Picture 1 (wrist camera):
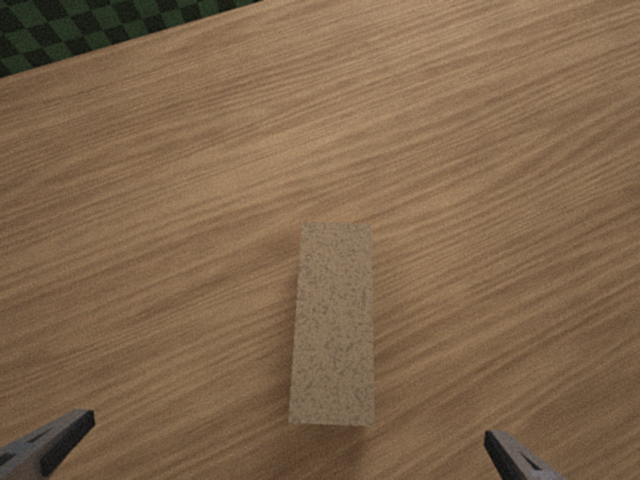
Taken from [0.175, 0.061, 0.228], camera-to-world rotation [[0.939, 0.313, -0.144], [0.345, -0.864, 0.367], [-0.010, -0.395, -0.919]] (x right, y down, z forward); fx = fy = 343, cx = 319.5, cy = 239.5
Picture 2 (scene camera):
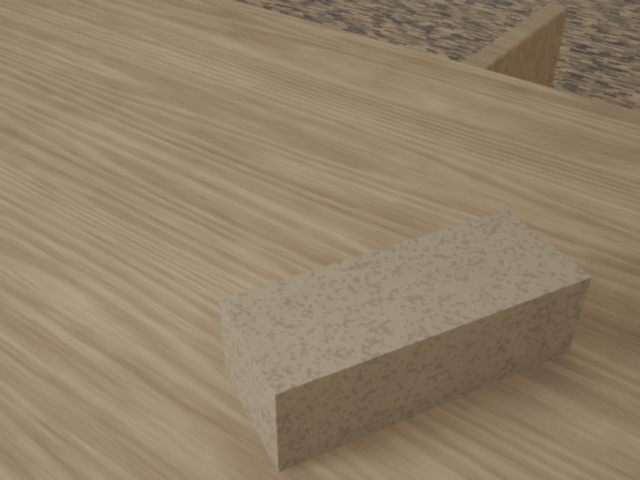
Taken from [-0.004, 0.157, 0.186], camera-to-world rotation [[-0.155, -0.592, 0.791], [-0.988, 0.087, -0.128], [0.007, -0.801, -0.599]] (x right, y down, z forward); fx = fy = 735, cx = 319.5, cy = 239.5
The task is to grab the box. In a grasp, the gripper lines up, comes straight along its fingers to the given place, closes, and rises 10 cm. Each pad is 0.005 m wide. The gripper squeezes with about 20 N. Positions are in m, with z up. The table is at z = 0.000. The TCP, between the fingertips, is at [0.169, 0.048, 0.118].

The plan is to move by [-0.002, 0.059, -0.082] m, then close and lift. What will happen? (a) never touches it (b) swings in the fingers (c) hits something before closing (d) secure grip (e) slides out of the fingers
a
